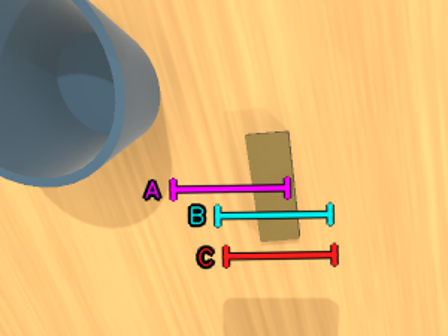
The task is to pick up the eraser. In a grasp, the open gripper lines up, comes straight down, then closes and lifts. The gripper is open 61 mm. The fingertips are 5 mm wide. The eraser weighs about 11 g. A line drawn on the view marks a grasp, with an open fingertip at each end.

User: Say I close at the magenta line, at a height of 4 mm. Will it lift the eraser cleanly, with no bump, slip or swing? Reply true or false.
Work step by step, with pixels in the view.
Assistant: Open fingertips: (173, 189) and (287, 187)
Way in: a finger hits the eraser at (293, 186).
Answer: false
